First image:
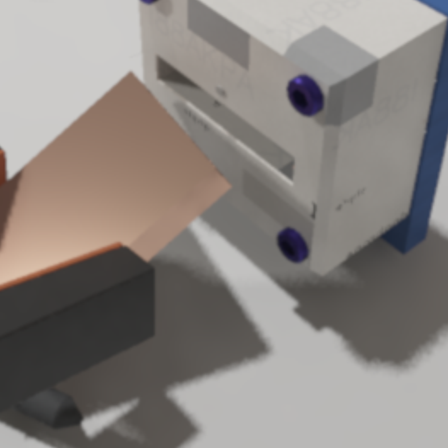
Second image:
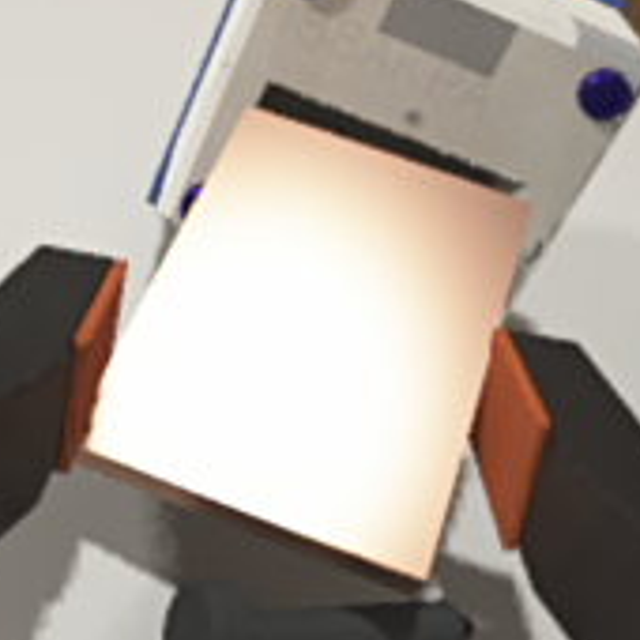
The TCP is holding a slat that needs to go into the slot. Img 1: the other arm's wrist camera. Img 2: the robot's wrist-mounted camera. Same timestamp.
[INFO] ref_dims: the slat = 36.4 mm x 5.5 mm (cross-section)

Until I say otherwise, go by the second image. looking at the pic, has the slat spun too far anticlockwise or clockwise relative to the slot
anticlockwise
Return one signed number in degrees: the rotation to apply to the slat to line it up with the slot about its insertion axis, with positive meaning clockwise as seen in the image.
13
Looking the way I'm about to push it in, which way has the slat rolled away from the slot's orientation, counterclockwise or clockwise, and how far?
Counterclockwise, 13°.
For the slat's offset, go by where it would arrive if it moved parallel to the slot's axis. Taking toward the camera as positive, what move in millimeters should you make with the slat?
-2.4 mm
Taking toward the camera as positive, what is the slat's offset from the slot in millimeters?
2.4 mm
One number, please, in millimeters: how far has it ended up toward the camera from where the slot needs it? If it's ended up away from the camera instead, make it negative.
+2.4 mm
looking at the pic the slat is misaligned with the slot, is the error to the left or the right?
to the left
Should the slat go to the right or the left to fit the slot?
It should go to the right.
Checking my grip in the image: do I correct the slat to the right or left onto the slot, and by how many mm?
Right, 1.0 mm
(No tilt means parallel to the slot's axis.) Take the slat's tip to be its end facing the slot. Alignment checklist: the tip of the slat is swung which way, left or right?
right
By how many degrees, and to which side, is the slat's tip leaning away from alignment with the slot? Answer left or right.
22 degrees, right
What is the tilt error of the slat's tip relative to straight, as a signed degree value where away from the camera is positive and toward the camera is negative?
-21°
